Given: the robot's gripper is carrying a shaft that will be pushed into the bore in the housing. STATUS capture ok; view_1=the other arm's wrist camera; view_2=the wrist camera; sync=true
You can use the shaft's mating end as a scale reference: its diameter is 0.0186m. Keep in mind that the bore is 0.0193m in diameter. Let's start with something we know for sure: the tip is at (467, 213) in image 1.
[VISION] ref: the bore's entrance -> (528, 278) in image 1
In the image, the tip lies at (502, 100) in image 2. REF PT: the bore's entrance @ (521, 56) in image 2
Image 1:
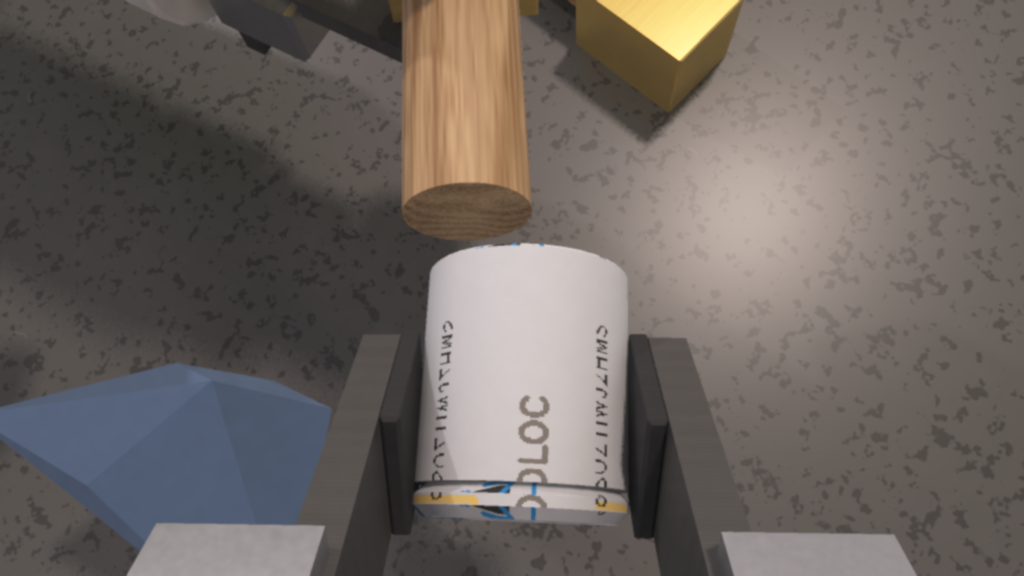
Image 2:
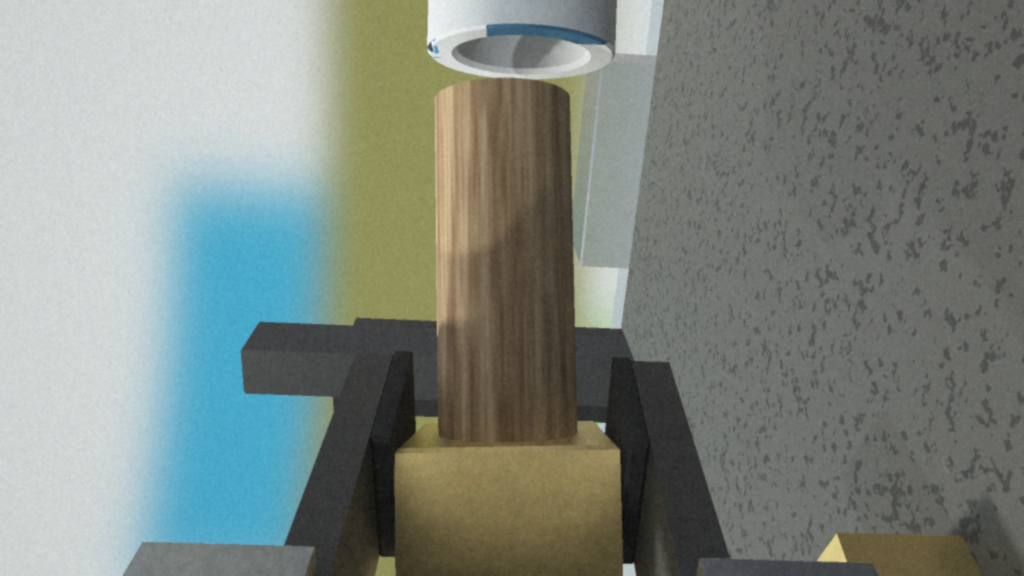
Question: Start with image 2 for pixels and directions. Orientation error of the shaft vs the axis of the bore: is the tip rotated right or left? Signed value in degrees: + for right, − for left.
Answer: -3

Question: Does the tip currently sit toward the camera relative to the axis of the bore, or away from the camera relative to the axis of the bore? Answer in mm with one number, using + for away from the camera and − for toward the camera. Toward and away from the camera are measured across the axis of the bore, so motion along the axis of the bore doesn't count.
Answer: -9

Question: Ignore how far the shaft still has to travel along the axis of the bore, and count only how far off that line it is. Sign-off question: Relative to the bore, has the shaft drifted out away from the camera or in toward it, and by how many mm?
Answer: In toward the camera, 9 mm

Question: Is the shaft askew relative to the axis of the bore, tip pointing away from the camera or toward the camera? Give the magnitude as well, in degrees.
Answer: Away, 5°

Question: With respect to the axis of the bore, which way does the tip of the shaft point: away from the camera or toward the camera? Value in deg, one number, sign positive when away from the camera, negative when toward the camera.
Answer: 5

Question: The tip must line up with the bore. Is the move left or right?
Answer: Right

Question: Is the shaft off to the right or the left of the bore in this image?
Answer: The left

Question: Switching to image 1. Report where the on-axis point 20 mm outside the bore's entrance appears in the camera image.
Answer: (533, 152)

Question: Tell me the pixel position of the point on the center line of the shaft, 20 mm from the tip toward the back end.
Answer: (463, 95)

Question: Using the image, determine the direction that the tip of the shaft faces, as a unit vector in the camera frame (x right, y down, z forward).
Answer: [0.05, 0.94, -0.35]

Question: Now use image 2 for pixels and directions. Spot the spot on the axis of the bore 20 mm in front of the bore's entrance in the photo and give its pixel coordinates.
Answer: (517, 190)

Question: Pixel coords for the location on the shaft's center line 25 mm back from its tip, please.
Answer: (505, 281)

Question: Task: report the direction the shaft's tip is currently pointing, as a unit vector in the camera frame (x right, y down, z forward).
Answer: [-0.02, -1.00, 0.06]

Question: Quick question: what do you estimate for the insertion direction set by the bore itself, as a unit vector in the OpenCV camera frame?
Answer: [0.03, -1.00, -0.03]

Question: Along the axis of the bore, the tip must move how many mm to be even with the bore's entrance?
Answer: 9 mm

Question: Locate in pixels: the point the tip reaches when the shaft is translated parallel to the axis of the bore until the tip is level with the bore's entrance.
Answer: (504, 37)

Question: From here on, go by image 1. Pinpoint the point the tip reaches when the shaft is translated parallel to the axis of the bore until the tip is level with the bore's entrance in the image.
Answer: (463, 270)
